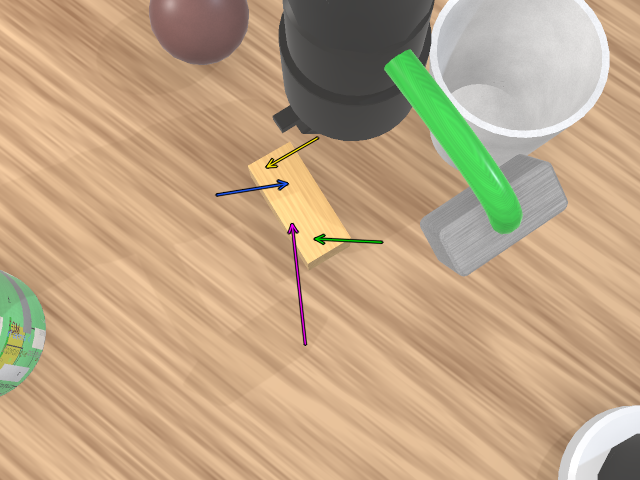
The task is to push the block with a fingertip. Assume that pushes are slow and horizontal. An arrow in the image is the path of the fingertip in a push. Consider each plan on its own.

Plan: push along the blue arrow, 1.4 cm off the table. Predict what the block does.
It slides, and turns clockwise by about 35° (seen from above).

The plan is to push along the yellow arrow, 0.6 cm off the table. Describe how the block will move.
It slides, and turns counterclockwise by about 40° (seen from above).

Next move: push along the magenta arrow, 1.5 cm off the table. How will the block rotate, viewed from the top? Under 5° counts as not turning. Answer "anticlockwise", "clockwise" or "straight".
anticlockwise
